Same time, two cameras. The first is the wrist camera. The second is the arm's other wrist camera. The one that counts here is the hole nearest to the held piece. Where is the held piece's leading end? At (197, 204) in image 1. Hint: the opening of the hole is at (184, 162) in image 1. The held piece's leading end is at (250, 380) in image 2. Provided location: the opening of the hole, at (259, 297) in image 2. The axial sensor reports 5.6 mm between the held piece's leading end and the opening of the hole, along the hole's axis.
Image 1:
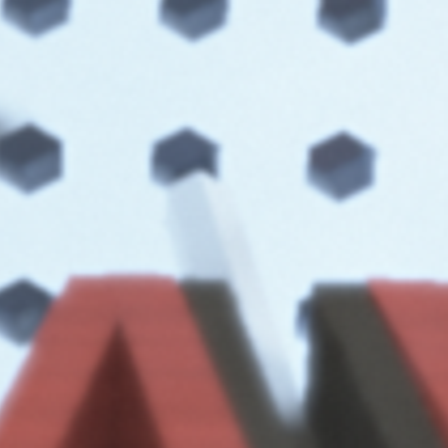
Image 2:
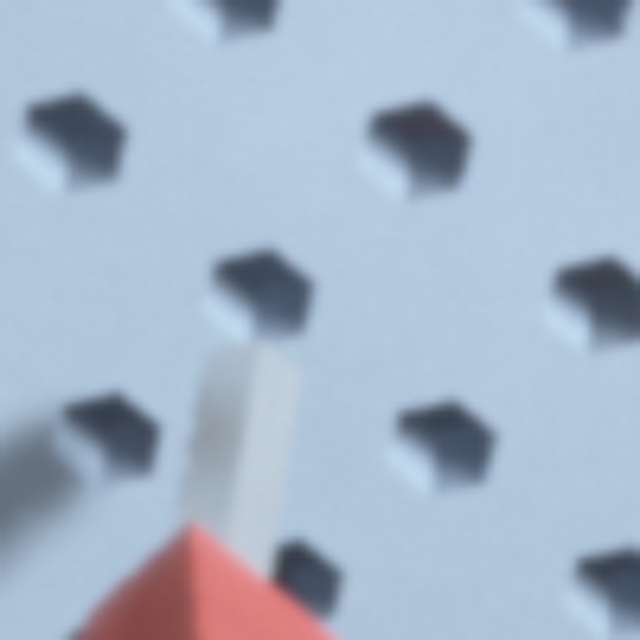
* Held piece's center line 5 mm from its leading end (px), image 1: (208, 239)
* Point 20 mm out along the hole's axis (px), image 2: (206, 606)
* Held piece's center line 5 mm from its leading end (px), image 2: (237, 456)
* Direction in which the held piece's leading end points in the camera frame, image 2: [0.02, -0.51, 0.86]
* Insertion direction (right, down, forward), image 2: [0.02, -0.51, 0.86]
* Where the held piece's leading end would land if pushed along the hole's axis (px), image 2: (264, 299)
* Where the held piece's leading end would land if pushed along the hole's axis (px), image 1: (185, 165)
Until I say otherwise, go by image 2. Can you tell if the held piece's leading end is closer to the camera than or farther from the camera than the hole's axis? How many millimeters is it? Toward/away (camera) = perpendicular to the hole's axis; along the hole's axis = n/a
0.0 mm
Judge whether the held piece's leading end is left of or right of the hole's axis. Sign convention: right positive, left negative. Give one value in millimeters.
0.2
